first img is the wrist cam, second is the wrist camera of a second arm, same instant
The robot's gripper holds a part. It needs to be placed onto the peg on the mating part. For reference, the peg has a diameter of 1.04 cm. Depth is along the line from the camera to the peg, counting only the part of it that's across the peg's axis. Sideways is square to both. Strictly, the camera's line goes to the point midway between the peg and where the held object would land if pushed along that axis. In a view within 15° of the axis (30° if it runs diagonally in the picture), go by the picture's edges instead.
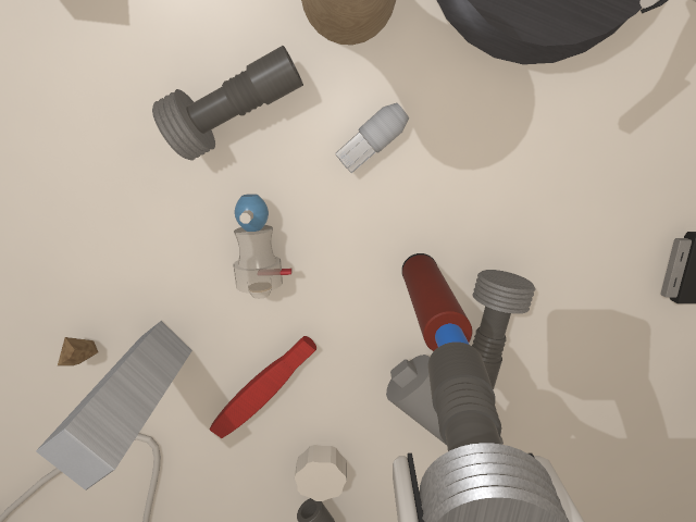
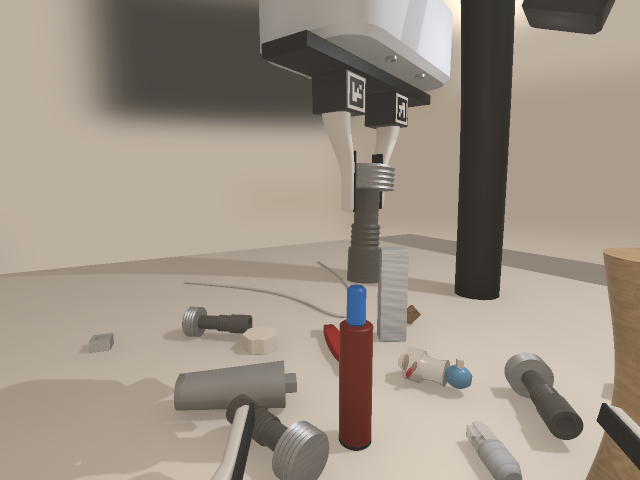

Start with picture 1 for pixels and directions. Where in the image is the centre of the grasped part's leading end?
[455, 365]
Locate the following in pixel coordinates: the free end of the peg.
[462, 365]
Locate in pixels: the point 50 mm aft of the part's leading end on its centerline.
[486, 499]
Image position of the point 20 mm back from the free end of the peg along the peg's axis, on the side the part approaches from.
[480, 405]
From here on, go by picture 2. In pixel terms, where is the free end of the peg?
[356, 286]
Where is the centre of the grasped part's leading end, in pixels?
[363, 280]
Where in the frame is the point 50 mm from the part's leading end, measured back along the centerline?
[367, 187]
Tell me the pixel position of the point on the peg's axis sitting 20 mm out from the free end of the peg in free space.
[356, 249]
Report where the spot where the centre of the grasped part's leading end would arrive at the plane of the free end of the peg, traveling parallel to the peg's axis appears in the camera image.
[362, 285]
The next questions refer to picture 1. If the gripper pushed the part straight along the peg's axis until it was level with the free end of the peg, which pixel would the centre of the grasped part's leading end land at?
[453, 360]
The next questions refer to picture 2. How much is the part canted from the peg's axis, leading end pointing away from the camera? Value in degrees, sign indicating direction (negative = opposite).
-6
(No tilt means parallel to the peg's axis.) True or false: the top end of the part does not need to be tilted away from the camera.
True
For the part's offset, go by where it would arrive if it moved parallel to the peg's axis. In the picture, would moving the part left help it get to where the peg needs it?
Yes
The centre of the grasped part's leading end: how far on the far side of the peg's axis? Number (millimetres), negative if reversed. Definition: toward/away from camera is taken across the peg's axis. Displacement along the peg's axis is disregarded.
1.7
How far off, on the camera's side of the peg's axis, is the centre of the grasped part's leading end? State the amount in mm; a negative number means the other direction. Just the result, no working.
-1.7
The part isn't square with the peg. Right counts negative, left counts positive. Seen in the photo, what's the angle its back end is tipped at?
-2°
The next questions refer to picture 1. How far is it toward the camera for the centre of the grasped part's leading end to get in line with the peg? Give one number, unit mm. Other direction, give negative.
-3.2
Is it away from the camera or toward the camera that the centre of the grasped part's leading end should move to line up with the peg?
Away
